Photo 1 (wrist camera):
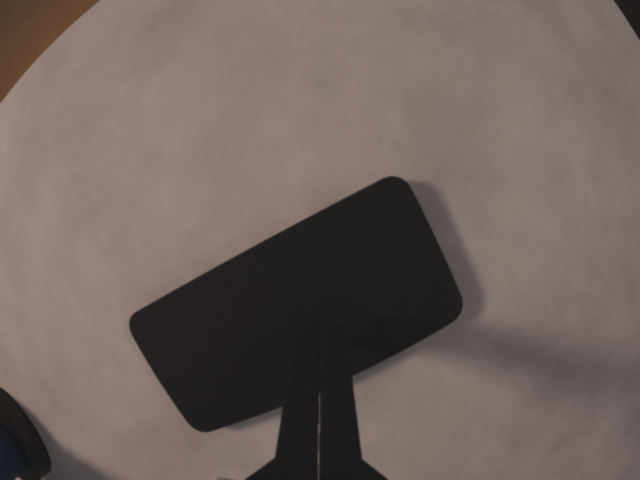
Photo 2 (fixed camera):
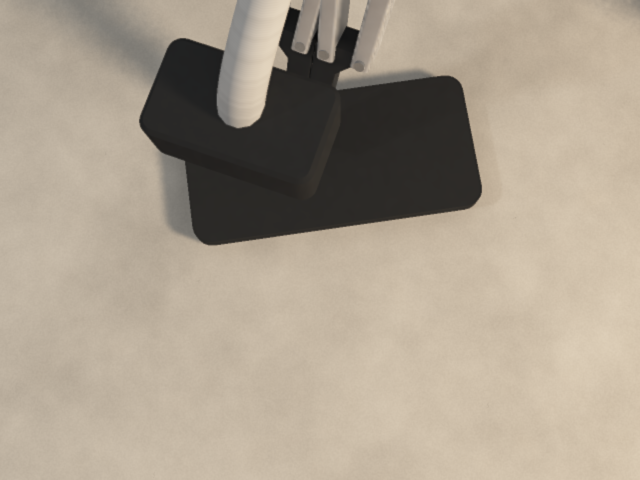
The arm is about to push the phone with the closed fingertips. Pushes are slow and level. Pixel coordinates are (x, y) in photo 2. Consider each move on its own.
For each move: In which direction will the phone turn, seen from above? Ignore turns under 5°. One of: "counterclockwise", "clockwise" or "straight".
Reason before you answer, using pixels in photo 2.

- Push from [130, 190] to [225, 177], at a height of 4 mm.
Center of mass: [330, 159]
Looking along the push, its line passes 2 mm right of the center of mass.
That leaves almost no lever to turn it.
Answer: straight

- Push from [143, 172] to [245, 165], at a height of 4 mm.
Center of mass: [330, 159]
The line of the push goes through the center of mass.
That leaves almost no lever to turn it.
Answer: straight
